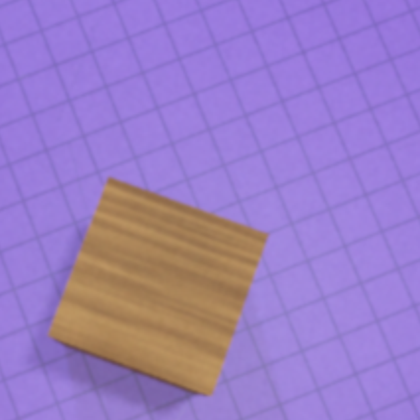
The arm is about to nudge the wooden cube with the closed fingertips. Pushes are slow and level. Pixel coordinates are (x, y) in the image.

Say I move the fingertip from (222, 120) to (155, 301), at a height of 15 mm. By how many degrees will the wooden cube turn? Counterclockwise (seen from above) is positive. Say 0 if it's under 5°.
0
